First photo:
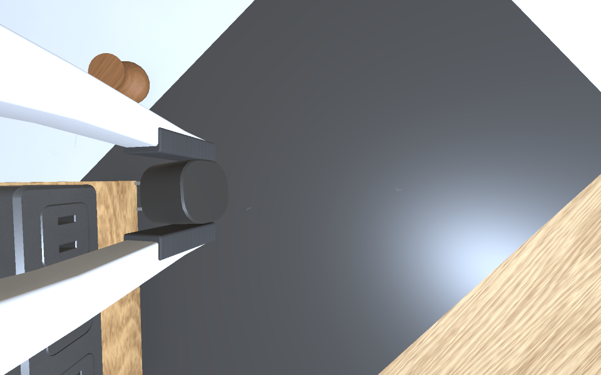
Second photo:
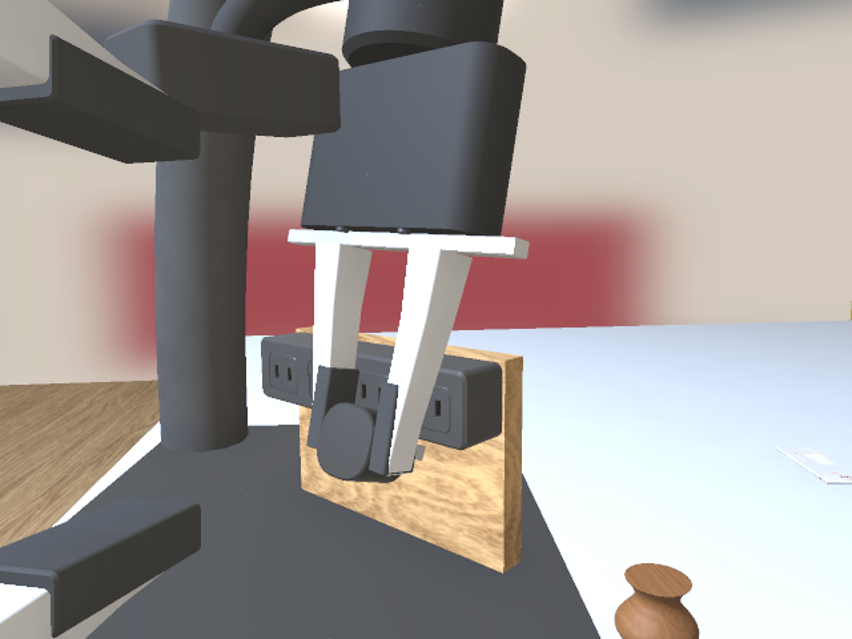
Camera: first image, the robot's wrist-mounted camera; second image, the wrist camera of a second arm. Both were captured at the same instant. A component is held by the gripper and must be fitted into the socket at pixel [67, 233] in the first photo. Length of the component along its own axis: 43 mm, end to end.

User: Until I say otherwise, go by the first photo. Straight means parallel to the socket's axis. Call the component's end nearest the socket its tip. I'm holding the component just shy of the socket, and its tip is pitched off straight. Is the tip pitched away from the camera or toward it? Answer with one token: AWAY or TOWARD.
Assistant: AWAY
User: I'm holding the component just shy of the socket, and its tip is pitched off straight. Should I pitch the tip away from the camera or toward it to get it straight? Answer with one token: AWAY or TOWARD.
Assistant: TOWARD
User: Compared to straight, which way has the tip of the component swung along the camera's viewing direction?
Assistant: Away from the camera
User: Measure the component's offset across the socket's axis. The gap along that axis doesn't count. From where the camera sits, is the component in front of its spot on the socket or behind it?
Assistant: behind
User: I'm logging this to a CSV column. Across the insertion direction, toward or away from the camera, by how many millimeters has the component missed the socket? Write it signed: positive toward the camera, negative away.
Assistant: -7
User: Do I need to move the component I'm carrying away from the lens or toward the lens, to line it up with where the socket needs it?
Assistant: I need to move it toward the lens.
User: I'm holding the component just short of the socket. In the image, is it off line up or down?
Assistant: up
